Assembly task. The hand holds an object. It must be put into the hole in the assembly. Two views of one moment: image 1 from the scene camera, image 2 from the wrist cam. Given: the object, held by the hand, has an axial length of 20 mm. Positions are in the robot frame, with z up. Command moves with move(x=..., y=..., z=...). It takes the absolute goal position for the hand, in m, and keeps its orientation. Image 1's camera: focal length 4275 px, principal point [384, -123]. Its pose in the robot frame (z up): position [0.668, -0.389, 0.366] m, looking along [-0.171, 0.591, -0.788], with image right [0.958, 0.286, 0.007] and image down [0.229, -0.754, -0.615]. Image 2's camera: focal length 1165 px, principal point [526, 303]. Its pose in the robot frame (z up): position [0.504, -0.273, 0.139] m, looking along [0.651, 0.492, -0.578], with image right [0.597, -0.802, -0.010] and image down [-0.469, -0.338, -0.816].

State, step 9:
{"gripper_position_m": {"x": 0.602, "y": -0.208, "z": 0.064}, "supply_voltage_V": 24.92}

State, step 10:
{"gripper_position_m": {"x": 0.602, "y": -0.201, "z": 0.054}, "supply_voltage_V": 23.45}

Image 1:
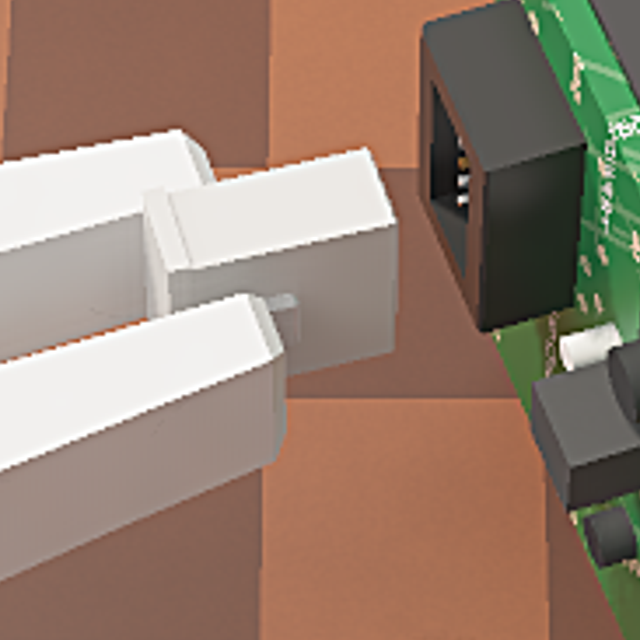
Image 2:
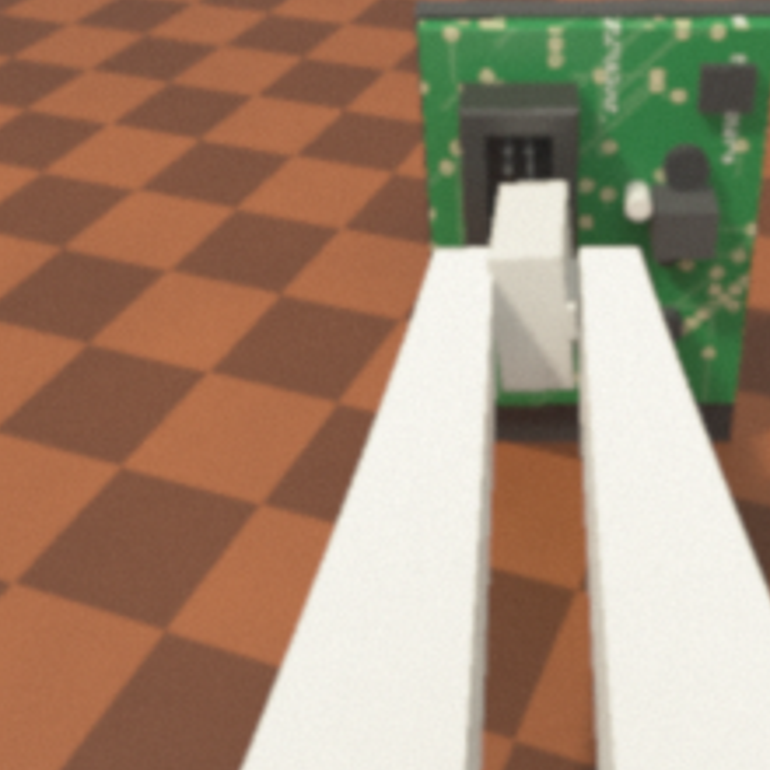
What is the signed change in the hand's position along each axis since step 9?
{"x": 0.000, "y": 0.007, "z": -0.010}

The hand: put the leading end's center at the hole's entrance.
move(x=0.606, y=-0.195, z=0.057)

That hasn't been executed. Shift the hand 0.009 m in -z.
move(x=0.602, y=-0.201, z=0.045)
